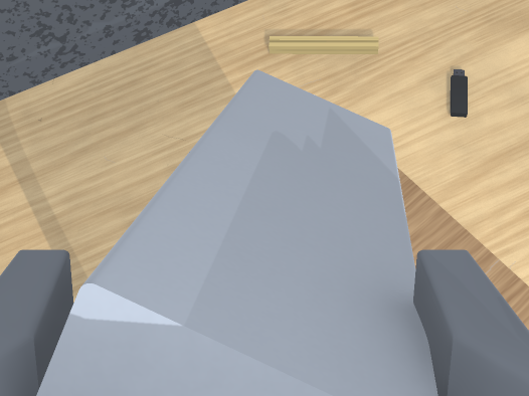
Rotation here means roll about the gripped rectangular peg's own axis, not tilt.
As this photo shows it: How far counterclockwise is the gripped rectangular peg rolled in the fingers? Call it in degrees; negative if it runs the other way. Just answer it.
-23
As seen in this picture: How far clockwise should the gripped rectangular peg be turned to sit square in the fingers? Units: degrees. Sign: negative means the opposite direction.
-23
